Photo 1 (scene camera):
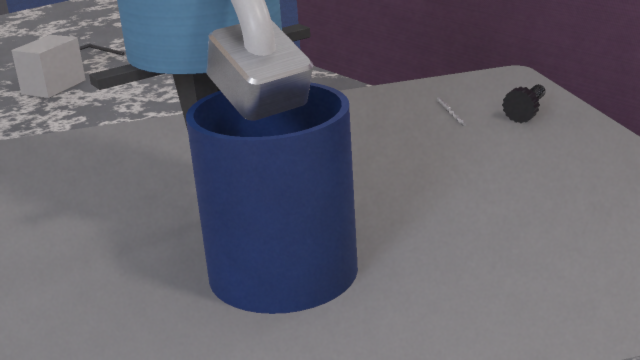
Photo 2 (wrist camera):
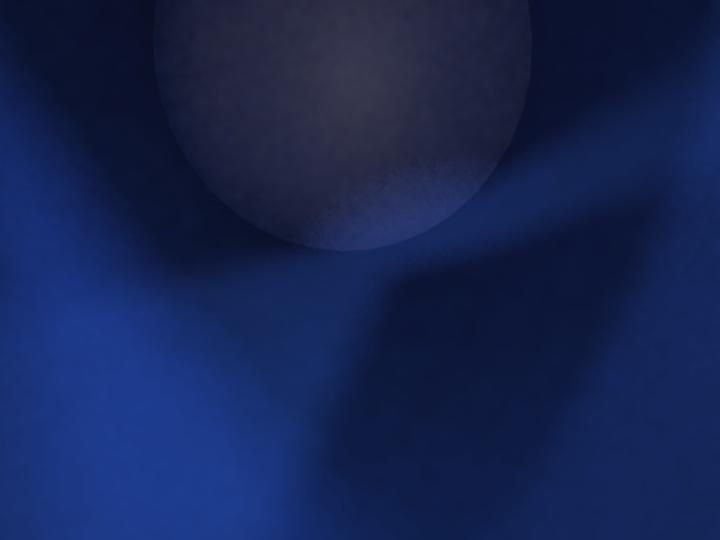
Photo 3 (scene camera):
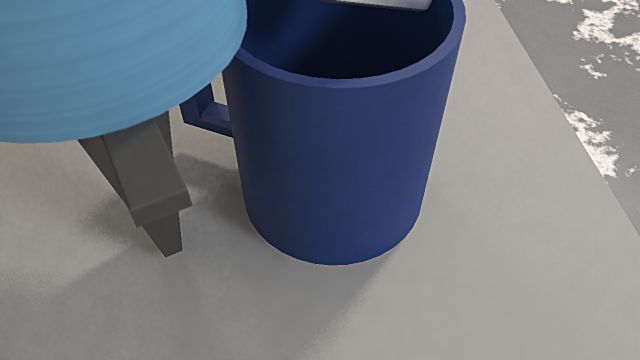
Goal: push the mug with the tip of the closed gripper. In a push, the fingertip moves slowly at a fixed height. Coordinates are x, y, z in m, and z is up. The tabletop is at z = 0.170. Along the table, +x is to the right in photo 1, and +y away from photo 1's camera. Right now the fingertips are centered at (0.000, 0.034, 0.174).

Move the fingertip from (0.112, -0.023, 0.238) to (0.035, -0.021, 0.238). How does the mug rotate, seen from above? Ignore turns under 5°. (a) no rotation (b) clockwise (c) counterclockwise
a
